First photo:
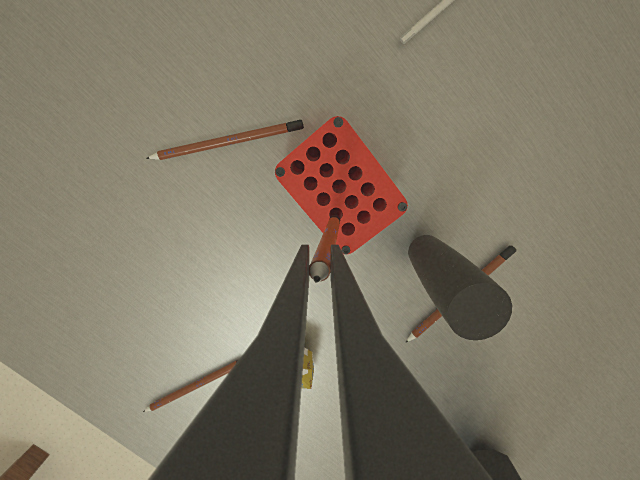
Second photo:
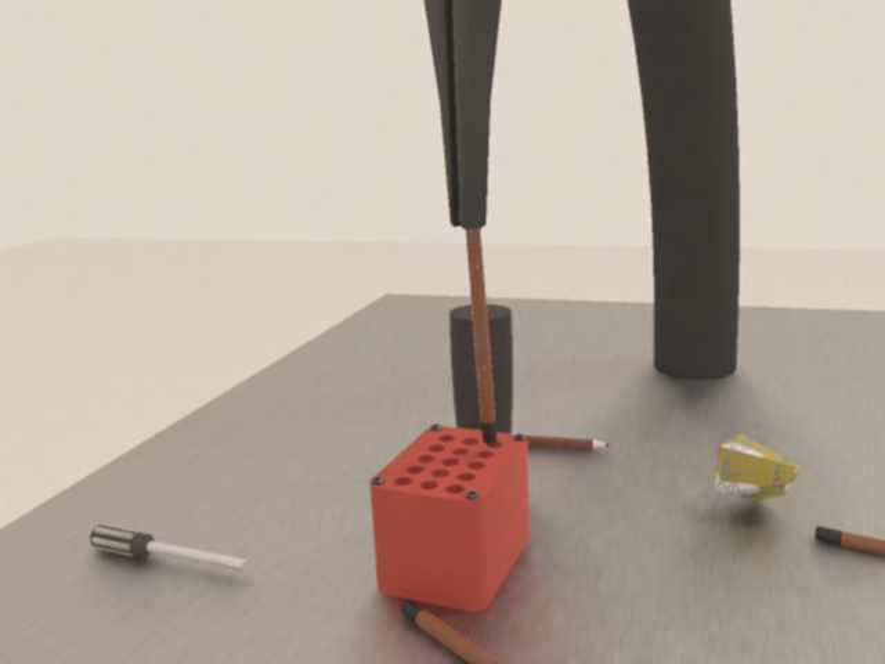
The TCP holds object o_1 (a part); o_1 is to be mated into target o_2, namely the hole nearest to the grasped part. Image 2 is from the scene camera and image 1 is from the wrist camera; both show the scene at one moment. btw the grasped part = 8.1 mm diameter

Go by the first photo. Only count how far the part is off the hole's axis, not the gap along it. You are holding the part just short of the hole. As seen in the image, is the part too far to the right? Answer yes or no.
No
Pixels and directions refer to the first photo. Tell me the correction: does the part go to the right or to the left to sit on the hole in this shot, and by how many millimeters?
To the right, 1.2 millimeters
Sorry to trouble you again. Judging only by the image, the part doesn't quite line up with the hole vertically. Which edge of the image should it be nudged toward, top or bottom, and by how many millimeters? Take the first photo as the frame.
Top, 2.5 mm
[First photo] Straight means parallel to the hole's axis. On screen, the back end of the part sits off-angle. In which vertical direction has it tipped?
Up
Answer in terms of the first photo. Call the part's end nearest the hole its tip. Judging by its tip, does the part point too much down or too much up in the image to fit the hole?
down
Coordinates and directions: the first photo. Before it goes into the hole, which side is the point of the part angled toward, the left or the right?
It's angled toward the right.
